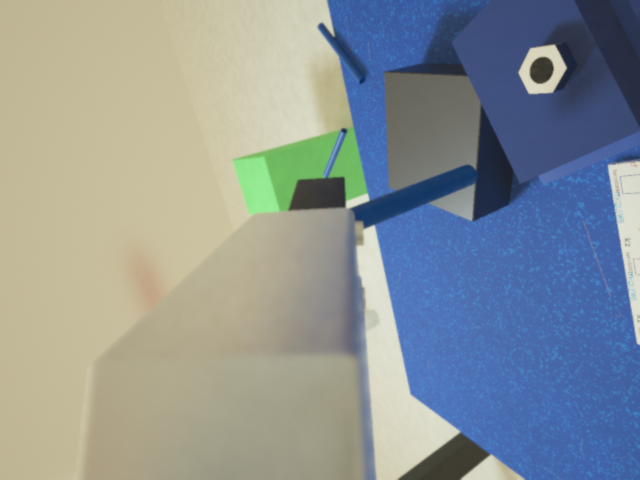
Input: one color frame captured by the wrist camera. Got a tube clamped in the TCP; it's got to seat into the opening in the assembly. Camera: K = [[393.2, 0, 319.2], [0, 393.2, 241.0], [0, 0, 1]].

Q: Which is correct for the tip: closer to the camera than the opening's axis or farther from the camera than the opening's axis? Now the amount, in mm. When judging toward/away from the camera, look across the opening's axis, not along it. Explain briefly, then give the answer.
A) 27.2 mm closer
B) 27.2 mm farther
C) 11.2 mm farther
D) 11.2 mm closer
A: Tip at (468, 175), opening at (541, 70)
Gap along the axis ≈ 19.3 mm
Pushed straight in, it lands at (499, 162)
Its miss has a component of 63.3 px farther from the camera
Scale that way ≈ 2.33 px/mm
Offset = 63.3 / 2.33 = 27.2 mm
Answer: B
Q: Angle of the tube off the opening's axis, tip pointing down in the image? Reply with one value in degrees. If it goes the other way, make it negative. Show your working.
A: Tip at (468, 175)
50 mm back along its center line: (375, 211)
If it were straight, that would be at (370, 213)
The difference has a component of 1.1 px up in the image
At about 2.78 px/mm, that's 1.1 / 2.78 = 0.4 mm
Its tail end leans asin(0.4 / 50) = 0° that way
Answer: 0
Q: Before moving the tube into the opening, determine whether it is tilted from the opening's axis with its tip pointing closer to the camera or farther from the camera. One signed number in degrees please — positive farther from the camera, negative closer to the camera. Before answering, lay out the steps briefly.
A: Tip at (468, 175)
50 mm back along its center line: (375, 211)
If it were straight, that would be at (370, 213)
The difference has a component of 4.9 px closer to the camera
At about 1.52 px/mm, that's 4.9 / 1.52 = 3.2 mm
Its tail end leans asin(3.2 / 50) = 4° that way, so its tip points farther from the camera
Answer: 4
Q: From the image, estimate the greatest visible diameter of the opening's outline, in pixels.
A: 28
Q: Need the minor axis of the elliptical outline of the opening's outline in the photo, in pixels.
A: 24
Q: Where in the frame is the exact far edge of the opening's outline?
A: (529, 75)
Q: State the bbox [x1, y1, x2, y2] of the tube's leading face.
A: [459, 164, 477, 185]
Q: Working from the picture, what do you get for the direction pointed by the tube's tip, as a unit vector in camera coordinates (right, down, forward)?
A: [0.83, -0.33, 0.45]
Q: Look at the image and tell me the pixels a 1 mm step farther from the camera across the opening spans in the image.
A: 2.8
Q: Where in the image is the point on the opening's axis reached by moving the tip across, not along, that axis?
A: (505, 80)
